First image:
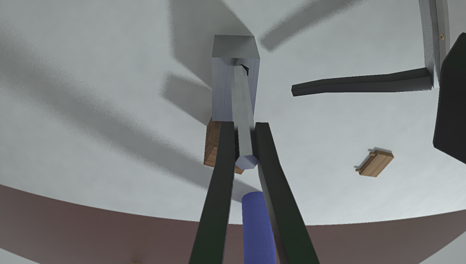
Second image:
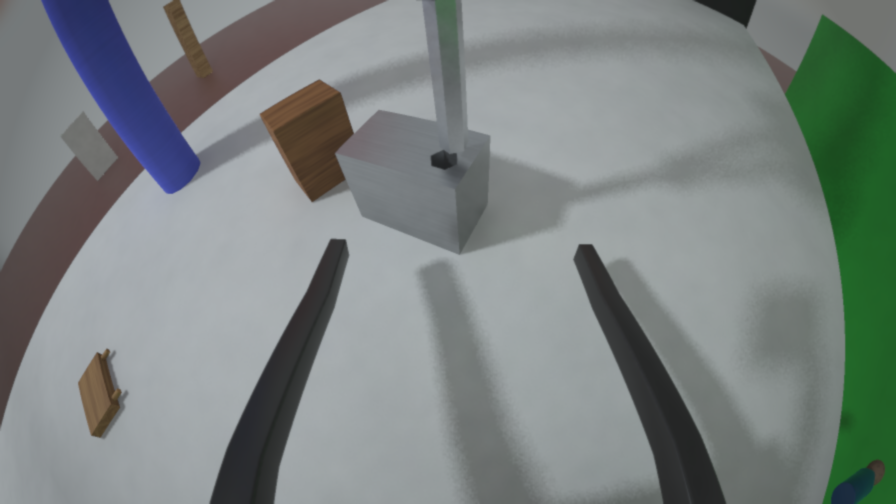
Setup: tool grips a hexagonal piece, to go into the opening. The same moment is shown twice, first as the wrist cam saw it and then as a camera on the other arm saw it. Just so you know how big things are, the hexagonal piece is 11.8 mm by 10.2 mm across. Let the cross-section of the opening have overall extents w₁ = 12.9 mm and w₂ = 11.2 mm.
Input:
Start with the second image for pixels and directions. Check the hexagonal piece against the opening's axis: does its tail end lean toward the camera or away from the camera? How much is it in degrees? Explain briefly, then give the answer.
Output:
Tip at (454, 144)
50 mm back along its center line: (444, 27)
If it were straight, that would be at (445, 26)
The difference has a component of 0.5 px toward the camera
At about 1.01 px/mm, that's 0.5 / 1.01 = 0.5 mm
Its tail end leans asin(0.5 / 50) = 1° that way, so its tip points away from the camera
Final answer: 1° toward
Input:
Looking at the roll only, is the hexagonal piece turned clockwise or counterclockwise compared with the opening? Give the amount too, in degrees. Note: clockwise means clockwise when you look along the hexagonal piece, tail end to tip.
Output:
21° clockwise
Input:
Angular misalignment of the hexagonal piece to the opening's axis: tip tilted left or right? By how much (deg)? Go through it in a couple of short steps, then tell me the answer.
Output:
Tip at (454, 144)
50 mm back along its center line: (444, 27)
If it were straight, that would be at (445, 26)
The difference has a component of 1.4 px left
At about 3.27 px/mm, that's 1.4 / 3.27 = 0.4 mm
Its tail end leans asin(0.4 / 50) = 0° that way
Final answer: 0°
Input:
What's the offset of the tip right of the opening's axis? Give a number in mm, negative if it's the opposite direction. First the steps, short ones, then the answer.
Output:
Tip at (454, 144), opening at (444, 159)
Gap along the axis ≈ 7.4 mm
Pushed straight in, it lands at (455, 157)
Its miss has a component of 11.0 px right
Scale that way ≈ 2.4 px/mm
Offset = 11.0 / 2.4 = 4.6 mm
Final answer: 4.6
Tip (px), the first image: (238, 71)
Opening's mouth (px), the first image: (241, 71)
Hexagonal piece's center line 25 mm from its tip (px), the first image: (240, 90)
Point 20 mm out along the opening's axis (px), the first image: (242, 85)
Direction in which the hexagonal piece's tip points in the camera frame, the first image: [-0.03, -0.68, 0.74]
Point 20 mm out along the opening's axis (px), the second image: (440, 121)
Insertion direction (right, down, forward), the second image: [0.06, 0.52, 0.85]
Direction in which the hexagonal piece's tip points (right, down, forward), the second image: [0.07, 0.51, 0.86]
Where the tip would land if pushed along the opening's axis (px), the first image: (238, 67)
